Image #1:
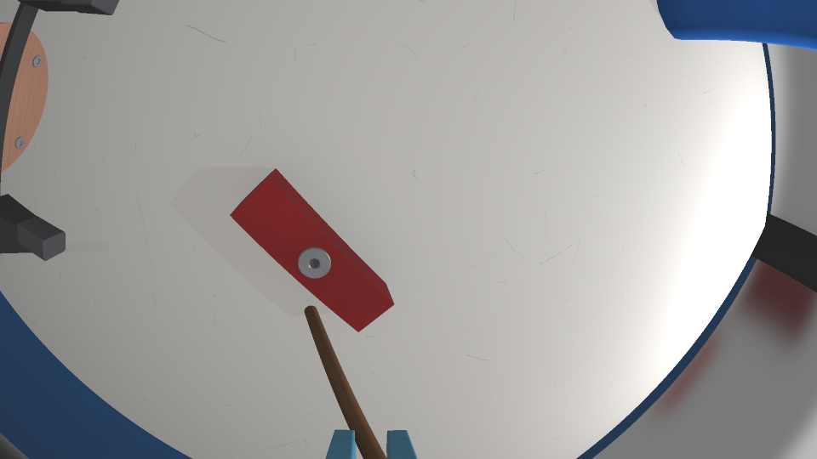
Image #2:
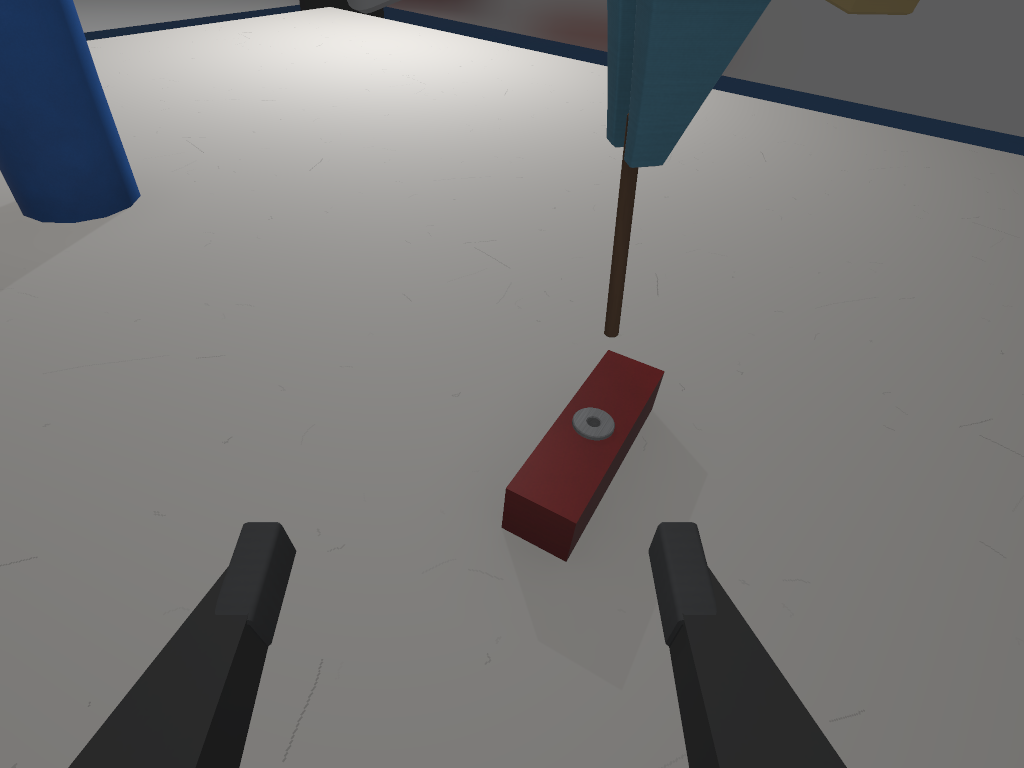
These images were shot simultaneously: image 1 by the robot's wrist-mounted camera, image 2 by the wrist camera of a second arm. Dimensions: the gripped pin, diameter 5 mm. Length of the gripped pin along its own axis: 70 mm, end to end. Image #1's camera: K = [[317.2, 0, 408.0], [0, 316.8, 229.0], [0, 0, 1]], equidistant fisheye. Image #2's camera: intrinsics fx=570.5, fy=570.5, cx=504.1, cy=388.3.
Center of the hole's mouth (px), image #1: (314, 264)
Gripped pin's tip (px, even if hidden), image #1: (310, 310)
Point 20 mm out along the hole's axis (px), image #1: (314, 283)
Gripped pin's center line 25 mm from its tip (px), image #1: (326, 352)
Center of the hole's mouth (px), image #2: (593, 421)
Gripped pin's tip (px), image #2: (611, 335)
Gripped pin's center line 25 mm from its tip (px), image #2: (618, 265)
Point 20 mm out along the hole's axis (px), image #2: (603, 384)
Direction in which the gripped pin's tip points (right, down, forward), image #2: [-0.01, 0.86, 0.51]
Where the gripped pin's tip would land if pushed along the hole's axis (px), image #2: (589, 425)
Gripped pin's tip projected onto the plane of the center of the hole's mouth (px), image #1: (311, 259)
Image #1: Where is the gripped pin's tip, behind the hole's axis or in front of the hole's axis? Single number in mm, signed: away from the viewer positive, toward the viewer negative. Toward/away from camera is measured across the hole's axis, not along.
-2.5
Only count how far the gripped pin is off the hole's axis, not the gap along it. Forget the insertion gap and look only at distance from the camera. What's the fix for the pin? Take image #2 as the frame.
Move it away from the camera.
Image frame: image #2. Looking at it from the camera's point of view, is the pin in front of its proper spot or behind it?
front
